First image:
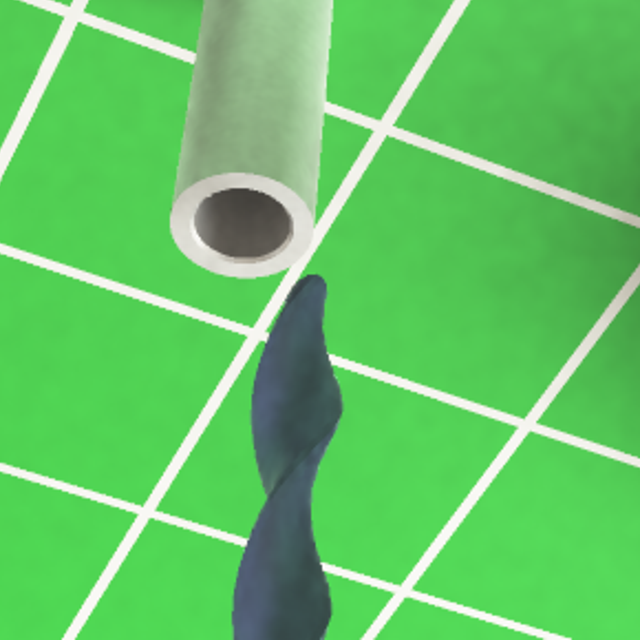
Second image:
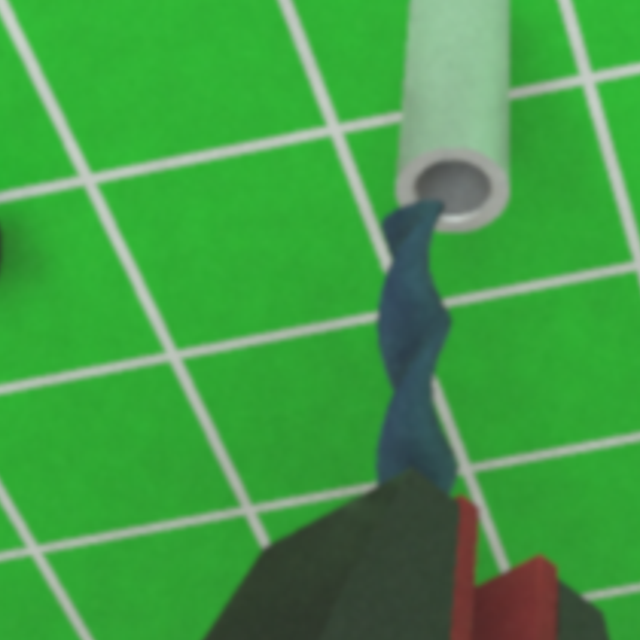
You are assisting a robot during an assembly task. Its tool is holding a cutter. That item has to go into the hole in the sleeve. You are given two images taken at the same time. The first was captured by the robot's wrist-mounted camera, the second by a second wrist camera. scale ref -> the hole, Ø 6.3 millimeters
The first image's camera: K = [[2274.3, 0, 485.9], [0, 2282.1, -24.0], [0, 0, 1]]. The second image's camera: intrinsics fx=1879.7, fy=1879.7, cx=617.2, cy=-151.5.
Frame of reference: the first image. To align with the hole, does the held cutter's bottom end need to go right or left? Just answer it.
Left

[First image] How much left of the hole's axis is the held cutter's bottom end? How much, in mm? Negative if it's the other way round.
-4.5

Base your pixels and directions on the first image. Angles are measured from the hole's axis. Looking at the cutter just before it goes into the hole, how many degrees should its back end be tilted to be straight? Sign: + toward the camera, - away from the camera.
+4°
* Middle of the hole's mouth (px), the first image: (242, 226)
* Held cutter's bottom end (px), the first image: (304, 301)
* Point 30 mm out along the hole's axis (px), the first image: (196, 604)
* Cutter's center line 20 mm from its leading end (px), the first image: (284, 574)
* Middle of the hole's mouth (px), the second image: (452, 190)
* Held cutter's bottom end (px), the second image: (413, 215)
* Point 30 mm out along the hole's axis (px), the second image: (441, 478)
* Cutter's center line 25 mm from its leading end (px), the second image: (417, 453)
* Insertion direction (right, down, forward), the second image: [-0.05, -0.52, 0.85]
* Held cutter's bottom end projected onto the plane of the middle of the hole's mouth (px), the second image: (416, 158)
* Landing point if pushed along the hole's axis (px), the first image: (311, 226)

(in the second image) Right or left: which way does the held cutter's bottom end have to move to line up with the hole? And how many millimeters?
Right, 3.1 mm
